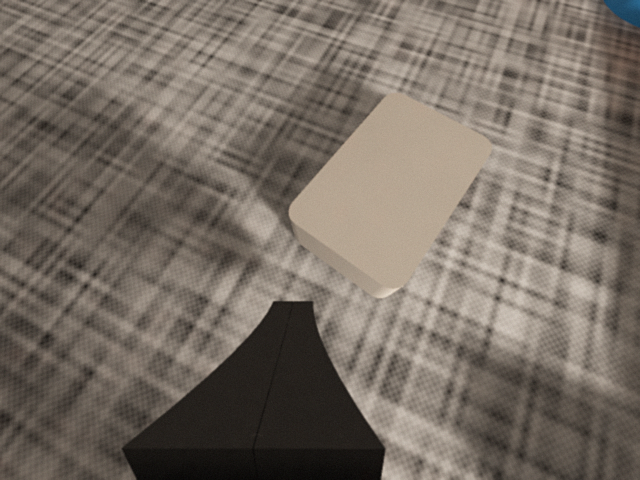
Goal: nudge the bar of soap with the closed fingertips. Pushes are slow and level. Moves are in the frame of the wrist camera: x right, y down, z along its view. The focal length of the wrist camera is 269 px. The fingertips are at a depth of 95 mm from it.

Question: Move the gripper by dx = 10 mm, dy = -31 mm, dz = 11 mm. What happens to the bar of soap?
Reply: It slides, and turns clockwise by about 10° (seen from above).

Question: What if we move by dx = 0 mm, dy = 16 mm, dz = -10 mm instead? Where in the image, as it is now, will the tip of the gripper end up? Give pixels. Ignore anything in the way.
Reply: (291, 370)

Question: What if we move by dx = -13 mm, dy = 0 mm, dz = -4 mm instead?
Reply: (255, 315)
